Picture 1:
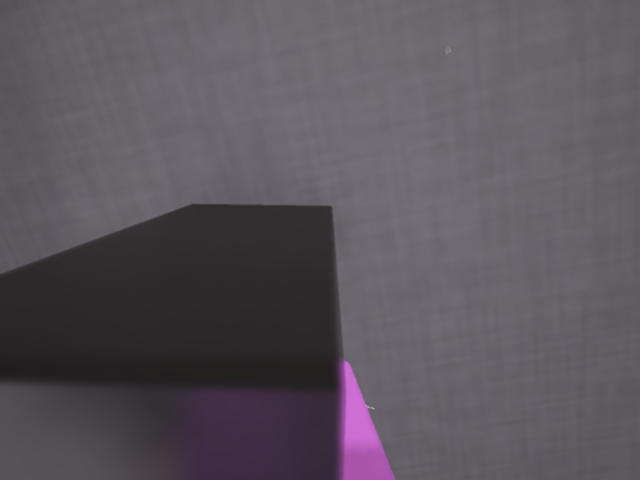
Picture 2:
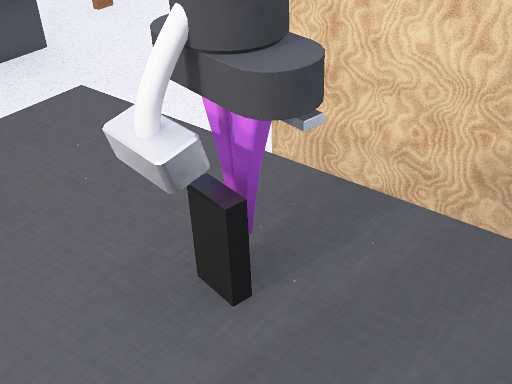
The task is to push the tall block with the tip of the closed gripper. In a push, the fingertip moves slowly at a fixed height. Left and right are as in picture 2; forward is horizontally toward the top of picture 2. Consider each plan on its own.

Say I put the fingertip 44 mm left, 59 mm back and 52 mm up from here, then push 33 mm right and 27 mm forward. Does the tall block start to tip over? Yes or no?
Yes

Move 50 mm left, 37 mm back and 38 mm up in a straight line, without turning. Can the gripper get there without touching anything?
No.

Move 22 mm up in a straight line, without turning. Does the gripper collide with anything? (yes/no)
no
